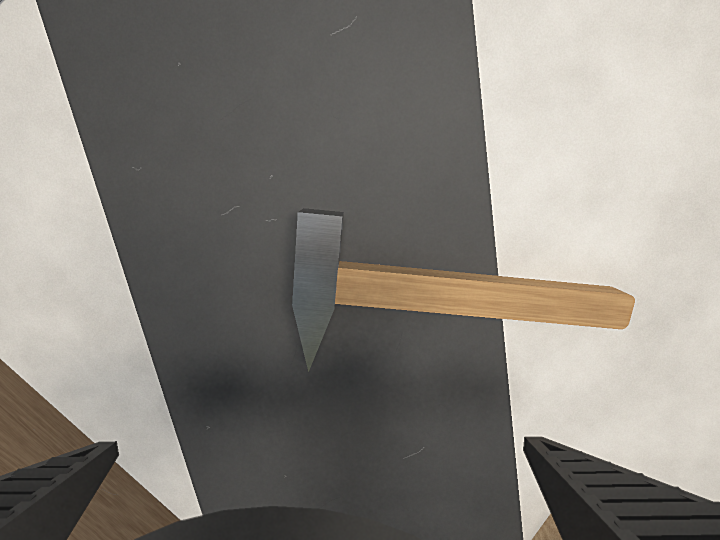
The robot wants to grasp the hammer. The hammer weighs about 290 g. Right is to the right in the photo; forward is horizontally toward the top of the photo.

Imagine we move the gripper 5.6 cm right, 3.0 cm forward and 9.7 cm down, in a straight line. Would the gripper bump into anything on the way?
No.
